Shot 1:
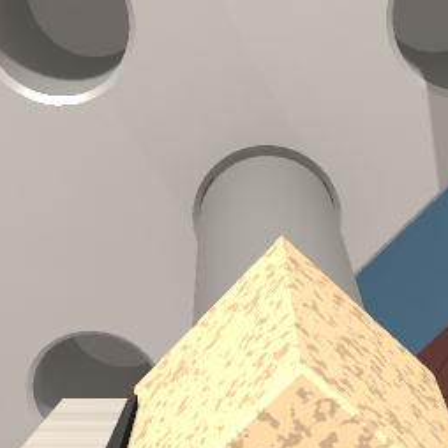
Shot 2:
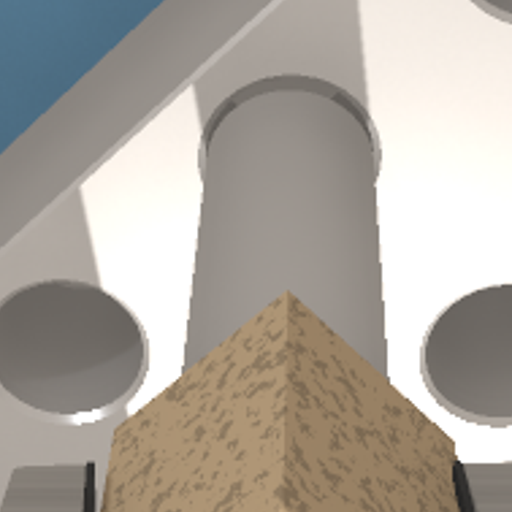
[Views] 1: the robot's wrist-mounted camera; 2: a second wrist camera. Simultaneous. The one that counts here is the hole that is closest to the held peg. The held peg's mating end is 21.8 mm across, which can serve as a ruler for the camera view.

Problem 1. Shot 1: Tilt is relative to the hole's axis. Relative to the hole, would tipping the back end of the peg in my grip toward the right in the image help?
No
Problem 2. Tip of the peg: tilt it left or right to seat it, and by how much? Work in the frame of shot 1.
Right by 3°
